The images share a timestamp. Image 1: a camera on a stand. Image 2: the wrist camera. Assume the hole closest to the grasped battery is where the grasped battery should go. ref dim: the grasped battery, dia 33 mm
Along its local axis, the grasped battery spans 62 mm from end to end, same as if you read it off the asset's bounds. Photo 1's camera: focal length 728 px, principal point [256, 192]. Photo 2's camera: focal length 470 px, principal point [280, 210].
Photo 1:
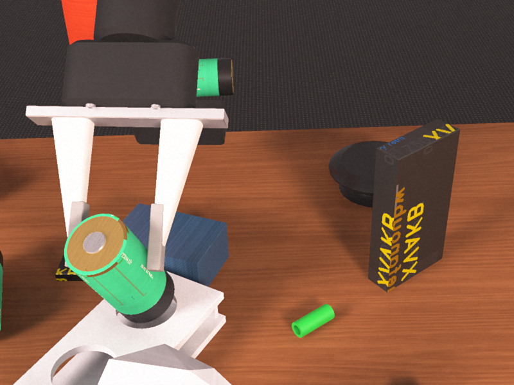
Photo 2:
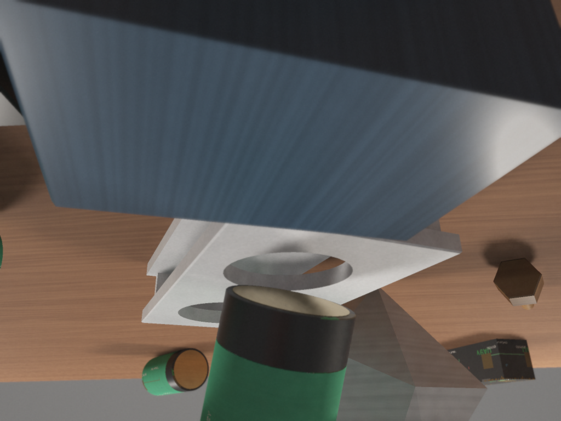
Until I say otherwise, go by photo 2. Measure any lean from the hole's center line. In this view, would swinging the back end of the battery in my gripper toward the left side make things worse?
Yes

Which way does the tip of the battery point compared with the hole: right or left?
Right

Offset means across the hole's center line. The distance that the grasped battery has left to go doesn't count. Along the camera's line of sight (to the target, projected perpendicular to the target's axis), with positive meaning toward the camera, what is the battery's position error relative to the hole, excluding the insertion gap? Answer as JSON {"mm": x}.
{"mm": 1.6}

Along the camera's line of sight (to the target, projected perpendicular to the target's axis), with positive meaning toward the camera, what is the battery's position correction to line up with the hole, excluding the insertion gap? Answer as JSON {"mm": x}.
{"mm": -1.6}

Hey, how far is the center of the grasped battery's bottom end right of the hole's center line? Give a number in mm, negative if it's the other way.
0.6

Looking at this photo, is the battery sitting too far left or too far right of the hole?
It's sitting too far right.

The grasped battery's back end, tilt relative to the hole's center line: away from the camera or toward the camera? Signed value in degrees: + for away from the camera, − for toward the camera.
23.3

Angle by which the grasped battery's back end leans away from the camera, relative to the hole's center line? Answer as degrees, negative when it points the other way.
23.3
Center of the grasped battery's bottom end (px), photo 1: [146, 294]
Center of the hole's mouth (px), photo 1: [146, 306]
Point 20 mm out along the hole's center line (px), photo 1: [141, 279]
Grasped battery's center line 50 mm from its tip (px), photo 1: [105, 253]
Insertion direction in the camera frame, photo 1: [0.04, 0.82, 0.57]
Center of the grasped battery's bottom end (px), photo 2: [290, 299]
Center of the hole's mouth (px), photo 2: [287, 273]
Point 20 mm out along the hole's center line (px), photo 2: [289, 353]
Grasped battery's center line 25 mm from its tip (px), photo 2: [271, 398]
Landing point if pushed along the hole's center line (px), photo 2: [290, 272]
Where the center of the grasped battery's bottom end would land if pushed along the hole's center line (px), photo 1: [148, 304]
